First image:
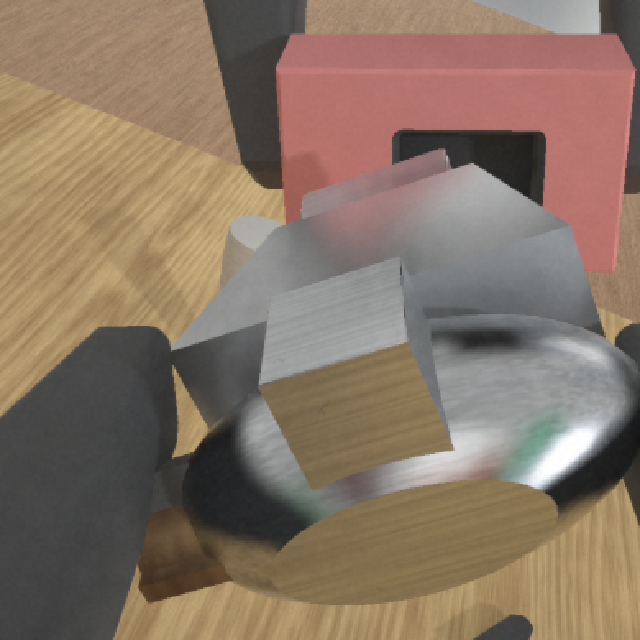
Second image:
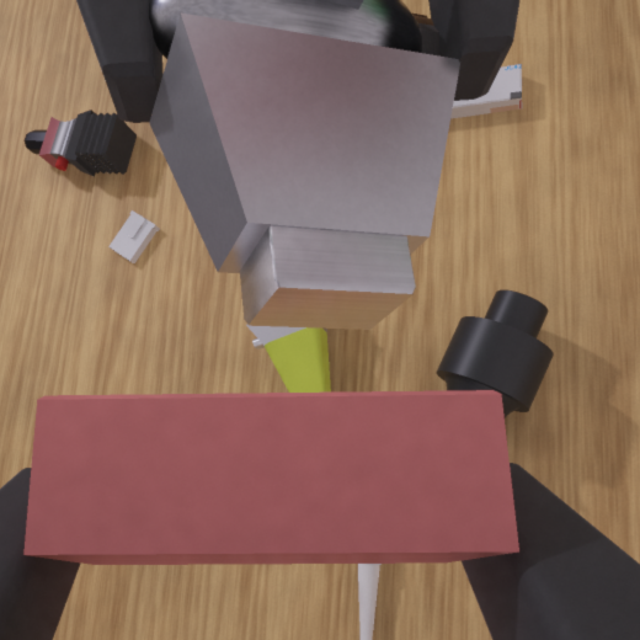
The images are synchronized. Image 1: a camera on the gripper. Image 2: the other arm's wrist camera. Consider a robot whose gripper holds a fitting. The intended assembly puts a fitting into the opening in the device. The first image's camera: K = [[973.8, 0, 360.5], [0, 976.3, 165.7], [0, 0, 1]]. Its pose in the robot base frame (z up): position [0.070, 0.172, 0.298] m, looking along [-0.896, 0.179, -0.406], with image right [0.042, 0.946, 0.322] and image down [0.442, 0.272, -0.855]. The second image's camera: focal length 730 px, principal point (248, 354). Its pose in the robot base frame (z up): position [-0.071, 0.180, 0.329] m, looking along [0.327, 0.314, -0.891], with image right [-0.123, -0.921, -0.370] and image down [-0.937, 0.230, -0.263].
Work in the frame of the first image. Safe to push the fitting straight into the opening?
No. Tilt the fitting's back end 4.7° left, pivoting on its leading end. Turn it 19.0° clockwise, as seen from its back end. Move the fitting 10.2 mm right and 2.2 mm farther from the camera. Then slide it straight in.

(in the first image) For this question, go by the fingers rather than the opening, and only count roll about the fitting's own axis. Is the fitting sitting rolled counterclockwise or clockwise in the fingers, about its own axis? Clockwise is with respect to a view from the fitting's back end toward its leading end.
counterclockwise

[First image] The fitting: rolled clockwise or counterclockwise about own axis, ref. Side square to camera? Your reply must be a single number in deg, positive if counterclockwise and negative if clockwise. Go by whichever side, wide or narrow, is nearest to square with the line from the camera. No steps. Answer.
16.3
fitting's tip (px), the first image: (389, 210)
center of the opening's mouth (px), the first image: (467, 179)
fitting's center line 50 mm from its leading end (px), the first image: (409, 516)
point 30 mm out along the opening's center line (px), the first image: (474, 298)
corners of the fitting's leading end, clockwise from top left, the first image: (306, 193), (441, 148), (470, 228), (340, 269)
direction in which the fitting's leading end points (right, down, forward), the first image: [-0.01, -0.44, 0.90]
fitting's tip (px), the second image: (328, 310)
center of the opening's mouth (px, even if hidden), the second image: (248, 425)
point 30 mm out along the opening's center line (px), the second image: (247, 208)
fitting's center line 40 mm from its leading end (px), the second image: (294, 52)
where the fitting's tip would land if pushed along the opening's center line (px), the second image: (333, 419)
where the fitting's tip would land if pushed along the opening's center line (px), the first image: (394, 163)

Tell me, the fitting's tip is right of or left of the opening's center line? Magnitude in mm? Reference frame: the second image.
right, 10.2 mm
